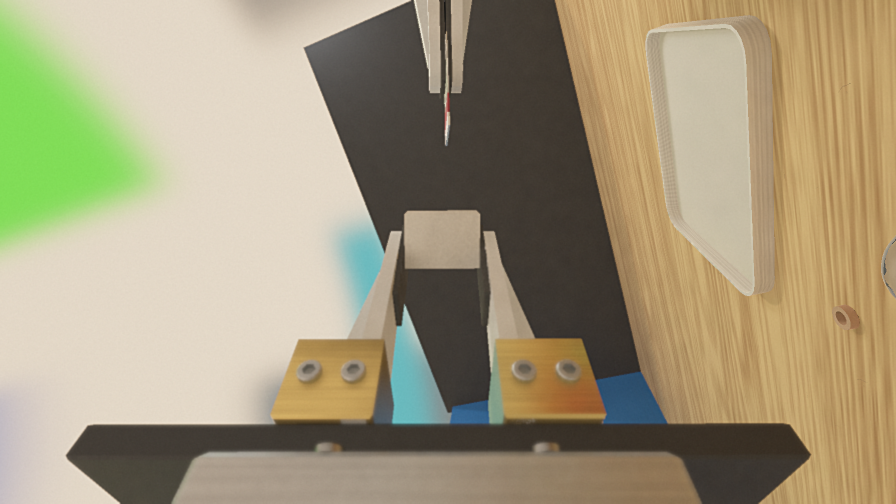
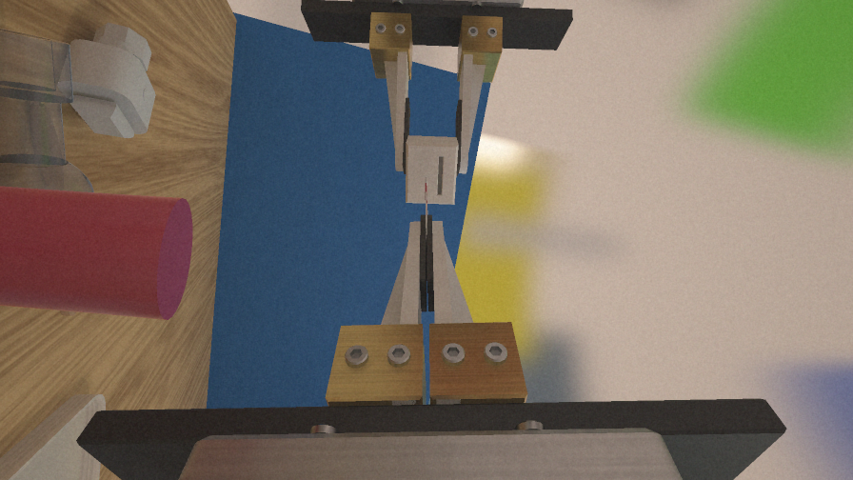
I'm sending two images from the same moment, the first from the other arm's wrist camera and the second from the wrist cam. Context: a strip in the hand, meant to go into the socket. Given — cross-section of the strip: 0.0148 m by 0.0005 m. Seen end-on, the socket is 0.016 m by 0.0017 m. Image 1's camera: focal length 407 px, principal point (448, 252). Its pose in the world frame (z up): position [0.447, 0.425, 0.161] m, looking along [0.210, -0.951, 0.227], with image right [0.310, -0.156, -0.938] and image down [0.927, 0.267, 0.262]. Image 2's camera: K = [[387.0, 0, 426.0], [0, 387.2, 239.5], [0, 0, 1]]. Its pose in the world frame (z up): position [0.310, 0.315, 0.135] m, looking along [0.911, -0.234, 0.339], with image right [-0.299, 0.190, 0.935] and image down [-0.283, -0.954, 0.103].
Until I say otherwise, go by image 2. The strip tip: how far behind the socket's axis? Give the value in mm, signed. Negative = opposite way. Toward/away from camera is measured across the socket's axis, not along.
0.2
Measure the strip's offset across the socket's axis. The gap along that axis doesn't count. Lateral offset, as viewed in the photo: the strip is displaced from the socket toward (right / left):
Left
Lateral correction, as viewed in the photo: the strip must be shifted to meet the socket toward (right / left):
Right
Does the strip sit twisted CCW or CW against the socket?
It sits twisted 3.5° CCW.
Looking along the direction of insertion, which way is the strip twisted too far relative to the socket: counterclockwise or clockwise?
counterclockwise
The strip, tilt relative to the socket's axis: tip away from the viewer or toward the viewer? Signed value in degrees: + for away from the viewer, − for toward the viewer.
-12.8
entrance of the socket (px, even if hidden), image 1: (430, 212)
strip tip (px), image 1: (447, 136)
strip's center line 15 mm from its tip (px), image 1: (446, 90)
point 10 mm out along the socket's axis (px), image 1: (430, 179)
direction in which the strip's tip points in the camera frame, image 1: [0.03, 0.99, -0.15]
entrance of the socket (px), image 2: (440, 176)
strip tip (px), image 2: (426, 195)
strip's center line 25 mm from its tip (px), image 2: (426, 238)
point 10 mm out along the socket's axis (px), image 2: (440, 183)
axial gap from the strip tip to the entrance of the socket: 23.1 mm
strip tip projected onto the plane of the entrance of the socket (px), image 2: (427, 177)
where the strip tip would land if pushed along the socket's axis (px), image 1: (447, 212)
